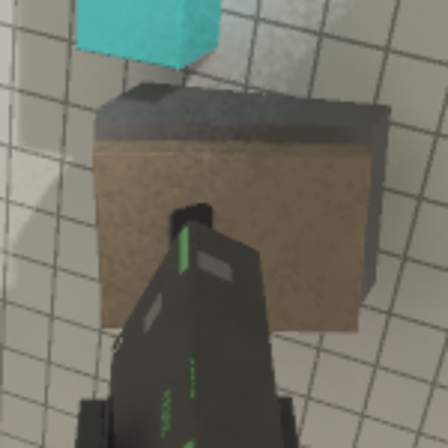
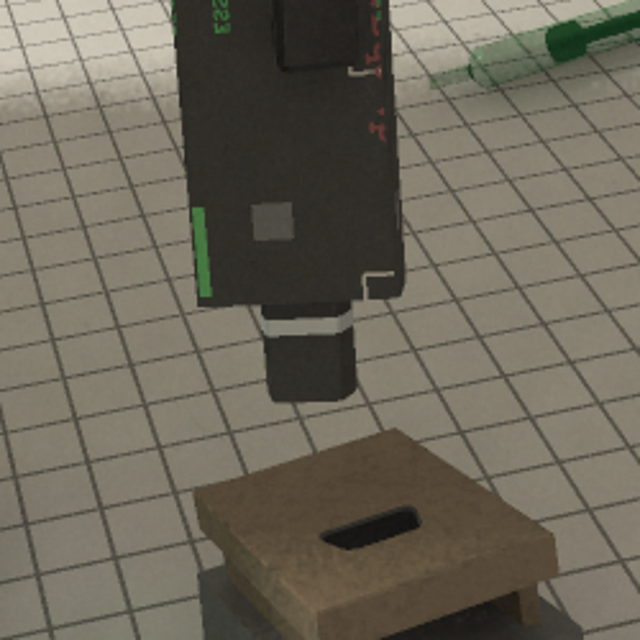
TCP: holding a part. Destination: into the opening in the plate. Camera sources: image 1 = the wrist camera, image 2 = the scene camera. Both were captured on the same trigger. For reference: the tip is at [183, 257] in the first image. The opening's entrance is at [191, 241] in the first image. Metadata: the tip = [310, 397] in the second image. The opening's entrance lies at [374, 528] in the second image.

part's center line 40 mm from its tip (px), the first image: [185, 397]
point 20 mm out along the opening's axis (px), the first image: [185, 283]
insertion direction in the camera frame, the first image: [0.04, -0.51, 0.86]
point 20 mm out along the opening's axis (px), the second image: [352, 401]
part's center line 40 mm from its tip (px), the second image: [289, 110]
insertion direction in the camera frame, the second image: [0.18, 0.93, 0.32]
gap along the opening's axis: 22.6 mm
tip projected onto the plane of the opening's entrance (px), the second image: [336, 541]
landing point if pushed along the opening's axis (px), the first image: [190, 211]
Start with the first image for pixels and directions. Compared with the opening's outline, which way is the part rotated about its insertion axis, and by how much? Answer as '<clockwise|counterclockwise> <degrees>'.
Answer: clockwise 29
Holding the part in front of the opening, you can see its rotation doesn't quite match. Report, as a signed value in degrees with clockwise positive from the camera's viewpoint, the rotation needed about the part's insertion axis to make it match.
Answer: -29 degrees
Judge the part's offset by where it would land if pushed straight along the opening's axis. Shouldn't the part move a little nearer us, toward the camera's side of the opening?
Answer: No
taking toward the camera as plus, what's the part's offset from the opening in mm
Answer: +6.0 mm
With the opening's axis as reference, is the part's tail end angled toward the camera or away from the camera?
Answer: away
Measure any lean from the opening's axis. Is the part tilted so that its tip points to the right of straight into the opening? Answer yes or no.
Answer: no
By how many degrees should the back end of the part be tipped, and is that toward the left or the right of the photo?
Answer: 5°, toward the left.
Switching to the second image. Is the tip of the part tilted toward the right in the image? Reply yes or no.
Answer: no
